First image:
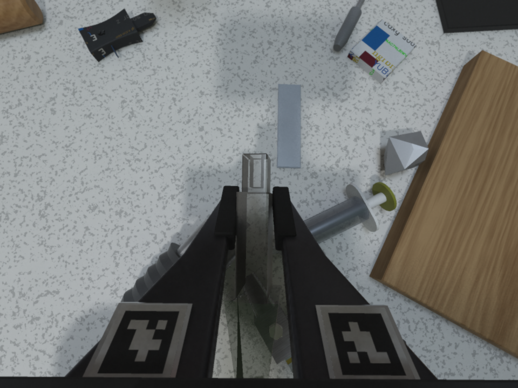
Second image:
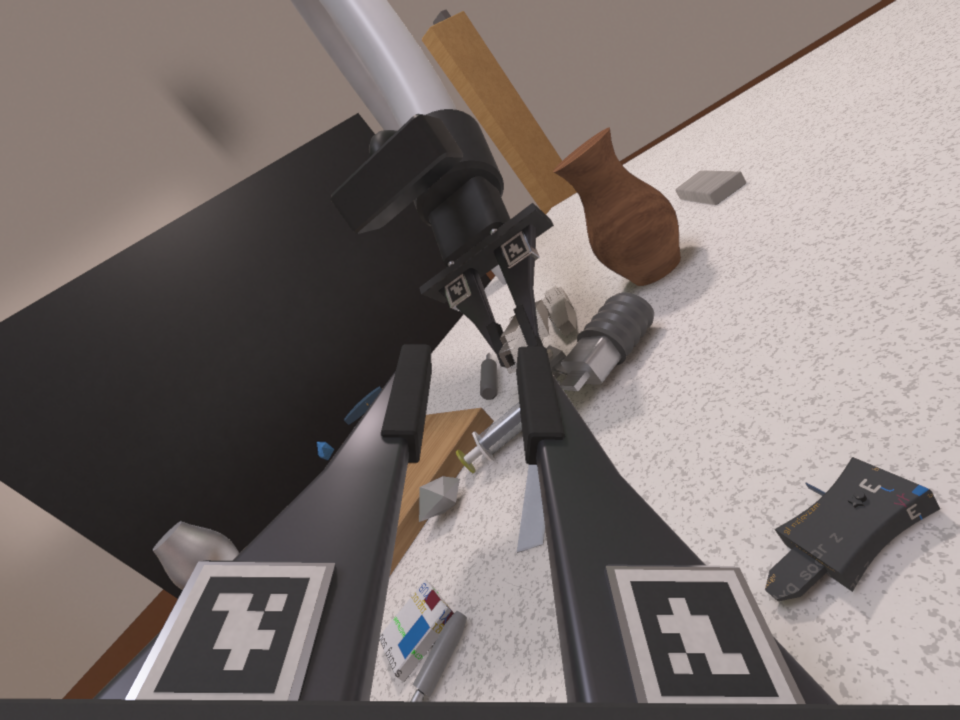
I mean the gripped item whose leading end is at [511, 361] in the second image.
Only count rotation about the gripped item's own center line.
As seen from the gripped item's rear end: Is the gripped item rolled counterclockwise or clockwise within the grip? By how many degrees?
counterclockwise, 9°

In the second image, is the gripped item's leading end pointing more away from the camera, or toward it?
toward

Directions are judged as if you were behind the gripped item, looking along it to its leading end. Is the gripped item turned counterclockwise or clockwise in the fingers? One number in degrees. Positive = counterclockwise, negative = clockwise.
9

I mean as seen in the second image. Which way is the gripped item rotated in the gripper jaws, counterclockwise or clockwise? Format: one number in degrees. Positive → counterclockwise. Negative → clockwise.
-9
